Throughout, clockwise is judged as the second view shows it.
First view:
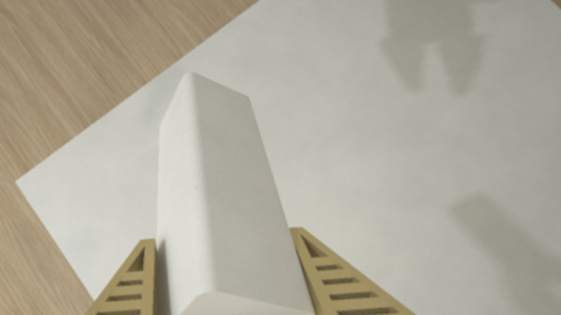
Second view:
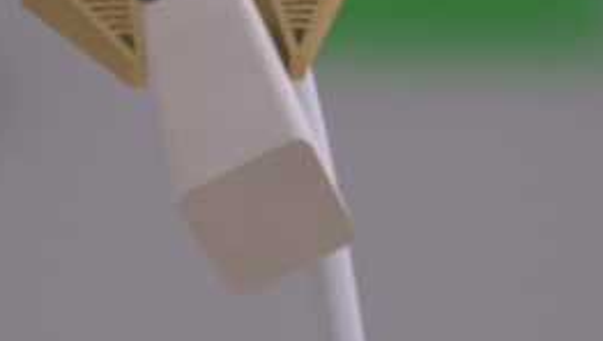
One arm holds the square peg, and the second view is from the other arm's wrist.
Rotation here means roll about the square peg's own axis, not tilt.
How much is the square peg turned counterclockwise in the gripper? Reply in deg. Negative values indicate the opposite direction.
+28
